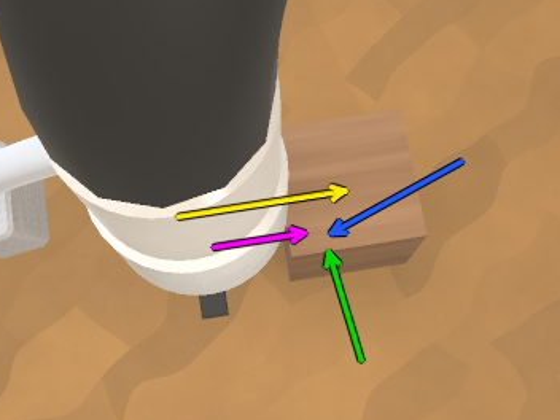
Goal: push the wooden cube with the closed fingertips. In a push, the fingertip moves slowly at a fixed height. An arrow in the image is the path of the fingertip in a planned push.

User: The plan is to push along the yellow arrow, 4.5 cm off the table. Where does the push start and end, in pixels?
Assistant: From [178, 216] to [344, 191]

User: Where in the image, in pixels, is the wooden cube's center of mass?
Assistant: [342, 200]

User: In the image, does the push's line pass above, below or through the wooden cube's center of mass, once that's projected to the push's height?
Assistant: Through it

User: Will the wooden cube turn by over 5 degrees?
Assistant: No.
